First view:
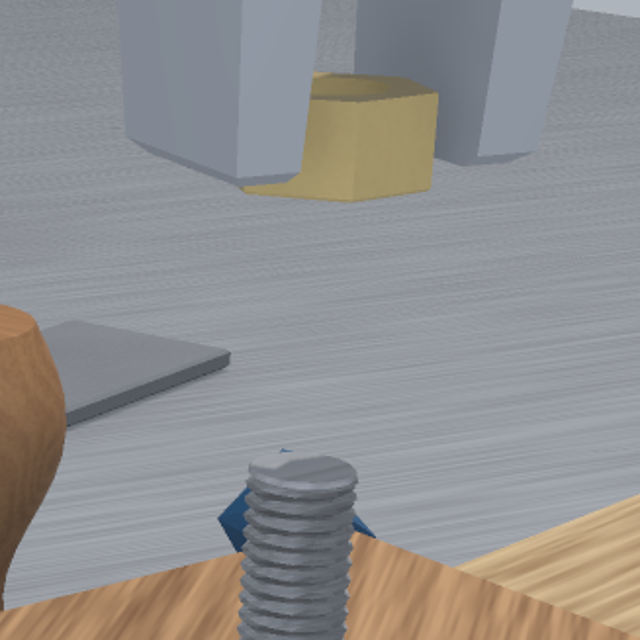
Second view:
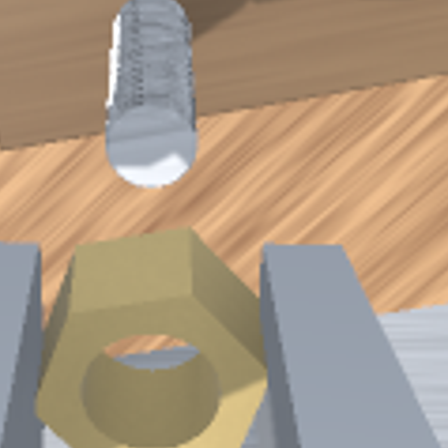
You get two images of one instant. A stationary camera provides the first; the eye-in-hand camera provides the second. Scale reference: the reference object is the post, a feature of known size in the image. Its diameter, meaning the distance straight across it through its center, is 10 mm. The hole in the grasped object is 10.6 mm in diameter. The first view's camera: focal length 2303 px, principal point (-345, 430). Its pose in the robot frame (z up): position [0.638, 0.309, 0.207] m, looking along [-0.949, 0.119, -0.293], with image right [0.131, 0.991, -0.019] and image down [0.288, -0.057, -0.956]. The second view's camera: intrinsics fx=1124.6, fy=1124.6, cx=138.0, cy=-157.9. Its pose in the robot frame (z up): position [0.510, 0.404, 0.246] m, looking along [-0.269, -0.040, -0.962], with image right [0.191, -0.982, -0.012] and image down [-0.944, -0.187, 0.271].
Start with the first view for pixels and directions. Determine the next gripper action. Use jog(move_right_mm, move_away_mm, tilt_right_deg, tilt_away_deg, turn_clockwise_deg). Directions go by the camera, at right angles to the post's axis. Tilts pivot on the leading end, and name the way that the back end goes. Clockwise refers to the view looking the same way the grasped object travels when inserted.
jog(0.0, 0.2, 0, 0, 0)

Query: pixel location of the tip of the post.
(302, 467)

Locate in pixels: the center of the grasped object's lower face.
(322, 183)

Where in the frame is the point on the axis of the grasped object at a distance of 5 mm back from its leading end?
(325, 126)

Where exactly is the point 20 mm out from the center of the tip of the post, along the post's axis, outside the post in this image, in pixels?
(316, 252)

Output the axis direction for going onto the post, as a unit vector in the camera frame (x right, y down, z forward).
[0.02, 0.96, 0.29]

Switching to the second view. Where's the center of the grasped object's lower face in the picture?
(151, 316)

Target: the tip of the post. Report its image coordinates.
(151, 148)

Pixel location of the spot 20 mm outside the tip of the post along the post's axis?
(151, 270)

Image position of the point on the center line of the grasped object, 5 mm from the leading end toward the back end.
(151, 360)

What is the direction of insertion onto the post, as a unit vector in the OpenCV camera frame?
[0.01, -0.27, 0.96]

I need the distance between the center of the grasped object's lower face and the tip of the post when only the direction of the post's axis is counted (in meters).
0.0262 m

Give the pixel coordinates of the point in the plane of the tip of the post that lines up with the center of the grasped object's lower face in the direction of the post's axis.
(152, 147)

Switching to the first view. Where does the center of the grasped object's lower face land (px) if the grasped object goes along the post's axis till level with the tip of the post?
(303, 467)

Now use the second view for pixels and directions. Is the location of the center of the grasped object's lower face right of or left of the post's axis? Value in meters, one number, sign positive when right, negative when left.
+0.0001
